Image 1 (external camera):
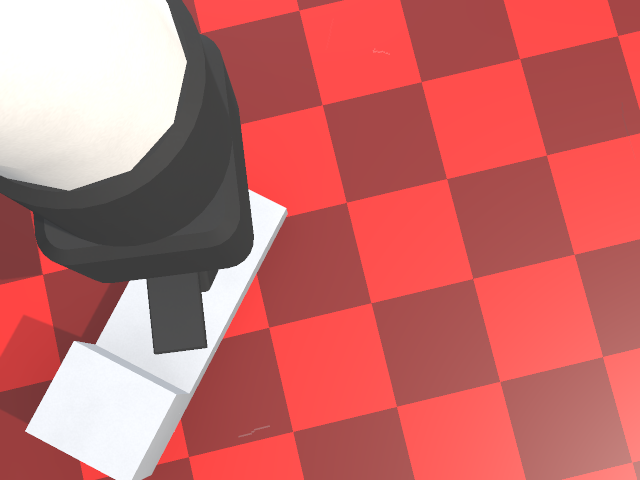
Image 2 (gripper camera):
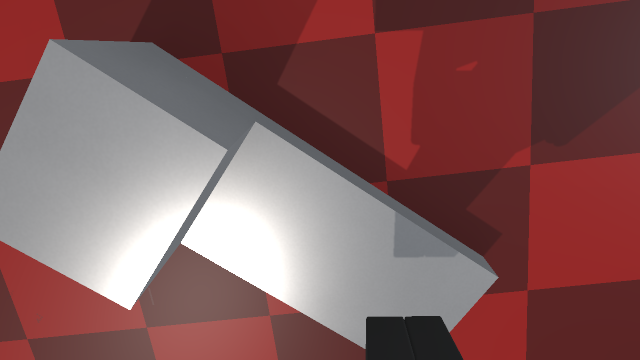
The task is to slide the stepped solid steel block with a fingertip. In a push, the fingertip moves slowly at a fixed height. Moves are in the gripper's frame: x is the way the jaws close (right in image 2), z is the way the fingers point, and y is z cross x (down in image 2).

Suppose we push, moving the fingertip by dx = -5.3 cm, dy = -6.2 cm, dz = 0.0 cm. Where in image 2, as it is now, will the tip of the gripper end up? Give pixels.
(173, 106)

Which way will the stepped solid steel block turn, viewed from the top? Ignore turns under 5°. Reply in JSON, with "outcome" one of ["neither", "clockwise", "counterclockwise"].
{"outcome": "counterclockwise"}

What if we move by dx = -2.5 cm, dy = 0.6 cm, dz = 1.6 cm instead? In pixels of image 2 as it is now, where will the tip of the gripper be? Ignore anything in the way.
(309, 323)

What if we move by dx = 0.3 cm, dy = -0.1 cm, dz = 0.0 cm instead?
(415, 337)

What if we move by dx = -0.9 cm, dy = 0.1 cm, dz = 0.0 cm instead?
(368, 347)

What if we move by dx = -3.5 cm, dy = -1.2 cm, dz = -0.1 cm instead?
(265, 306)
